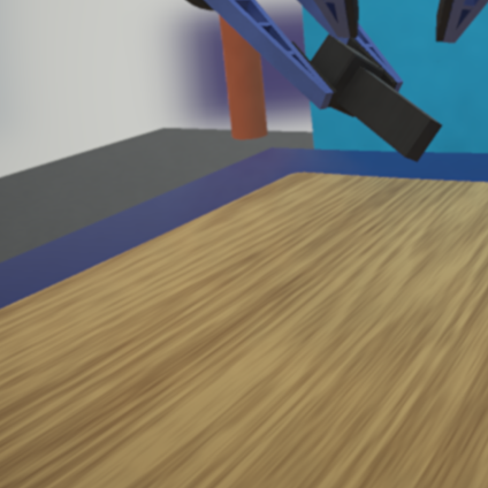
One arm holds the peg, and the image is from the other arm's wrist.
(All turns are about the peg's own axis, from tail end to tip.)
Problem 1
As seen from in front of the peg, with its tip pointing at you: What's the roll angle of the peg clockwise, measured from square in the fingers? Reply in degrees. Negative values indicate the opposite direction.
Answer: 27
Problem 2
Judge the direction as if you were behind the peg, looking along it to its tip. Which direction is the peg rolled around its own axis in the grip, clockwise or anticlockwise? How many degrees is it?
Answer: anticlockwise, 27 deg
